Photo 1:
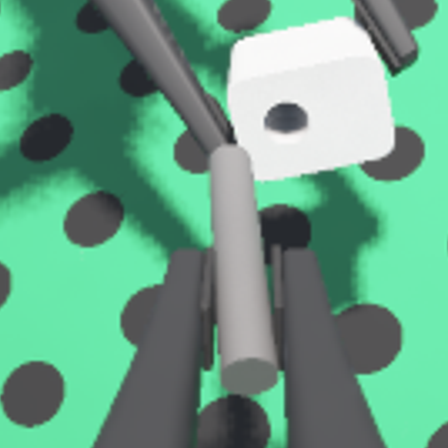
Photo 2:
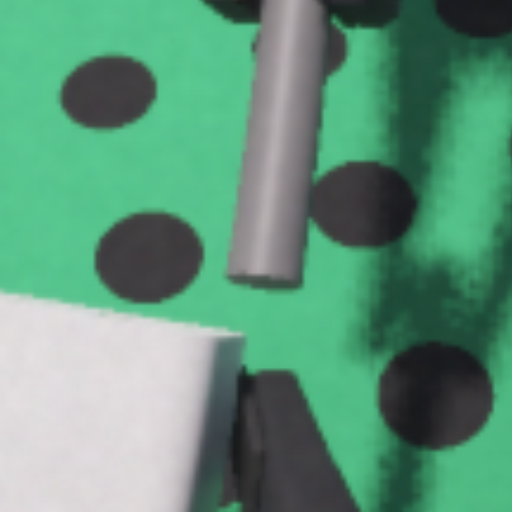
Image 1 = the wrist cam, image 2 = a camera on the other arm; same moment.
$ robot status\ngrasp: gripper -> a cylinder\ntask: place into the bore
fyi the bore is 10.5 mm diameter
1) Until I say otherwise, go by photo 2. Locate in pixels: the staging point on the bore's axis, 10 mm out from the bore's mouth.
(153, 241)
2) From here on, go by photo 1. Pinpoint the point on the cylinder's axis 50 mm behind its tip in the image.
(244, 324)
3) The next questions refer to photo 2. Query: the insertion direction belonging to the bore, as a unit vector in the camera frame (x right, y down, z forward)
[-0.16, 0.96, -0.22]
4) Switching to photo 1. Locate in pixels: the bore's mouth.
(286, 123)
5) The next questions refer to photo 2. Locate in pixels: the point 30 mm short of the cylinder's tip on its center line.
(291, 61)
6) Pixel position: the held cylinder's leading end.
(263, 282)
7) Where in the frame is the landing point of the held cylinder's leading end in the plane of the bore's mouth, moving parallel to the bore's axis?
(255, 337)
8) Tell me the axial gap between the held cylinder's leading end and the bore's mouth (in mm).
6.9 mm
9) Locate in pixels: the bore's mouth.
(140, 320)
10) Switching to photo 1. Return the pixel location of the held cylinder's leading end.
(229, 162)
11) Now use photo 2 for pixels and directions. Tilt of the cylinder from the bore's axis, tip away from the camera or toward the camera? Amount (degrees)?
Toward, 11°
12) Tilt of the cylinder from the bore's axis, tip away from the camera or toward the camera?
Toward
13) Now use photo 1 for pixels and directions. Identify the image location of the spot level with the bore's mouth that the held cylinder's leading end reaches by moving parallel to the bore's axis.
(230, 149)
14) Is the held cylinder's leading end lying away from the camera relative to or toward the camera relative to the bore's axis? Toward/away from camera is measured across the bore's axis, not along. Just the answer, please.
Away
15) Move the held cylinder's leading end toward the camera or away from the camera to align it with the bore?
Toward
